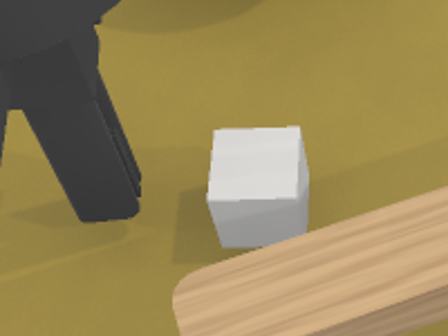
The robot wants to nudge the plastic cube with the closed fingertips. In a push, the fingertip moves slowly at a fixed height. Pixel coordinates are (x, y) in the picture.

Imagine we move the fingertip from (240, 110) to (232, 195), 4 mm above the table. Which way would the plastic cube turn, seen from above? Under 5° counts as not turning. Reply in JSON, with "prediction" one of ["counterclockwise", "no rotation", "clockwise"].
{"prediction": "counterclockwise"}
